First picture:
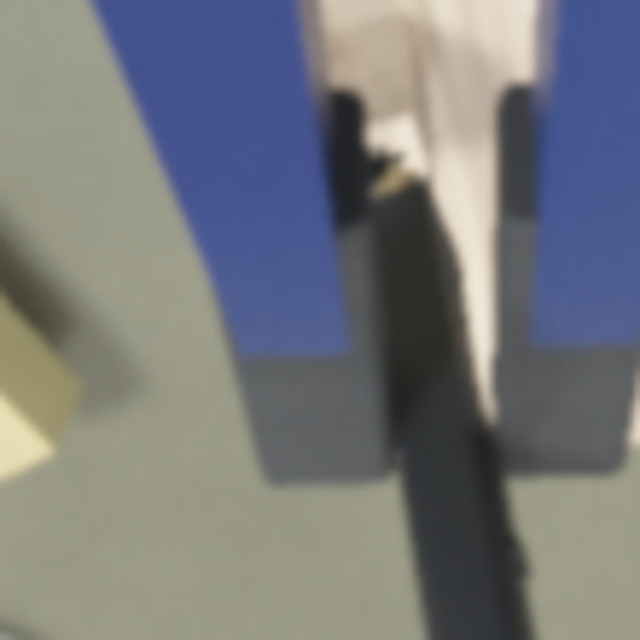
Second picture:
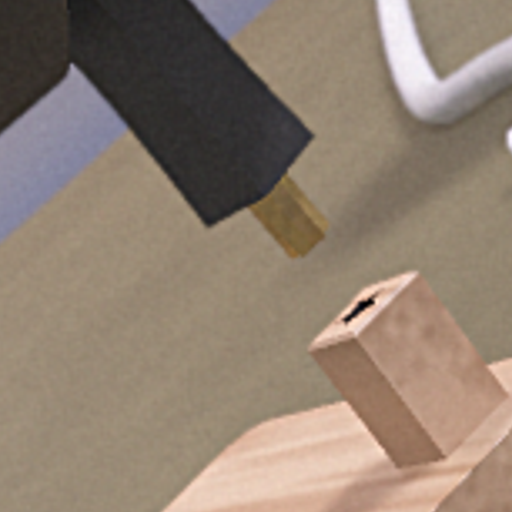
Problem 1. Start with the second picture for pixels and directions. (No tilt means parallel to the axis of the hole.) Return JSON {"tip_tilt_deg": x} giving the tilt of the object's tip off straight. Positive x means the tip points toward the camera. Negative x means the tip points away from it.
{"tip_tilt_deg": -3}

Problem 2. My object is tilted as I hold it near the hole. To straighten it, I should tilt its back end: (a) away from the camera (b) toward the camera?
a

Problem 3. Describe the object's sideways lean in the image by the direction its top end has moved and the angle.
Left, 4°

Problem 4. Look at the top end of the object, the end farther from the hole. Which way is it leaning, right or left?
Left

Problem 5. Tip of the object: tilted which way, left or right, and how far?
4° to the right

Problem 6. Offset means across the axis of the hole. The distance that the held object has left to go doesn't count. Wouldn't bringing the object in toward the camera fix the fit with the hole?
No
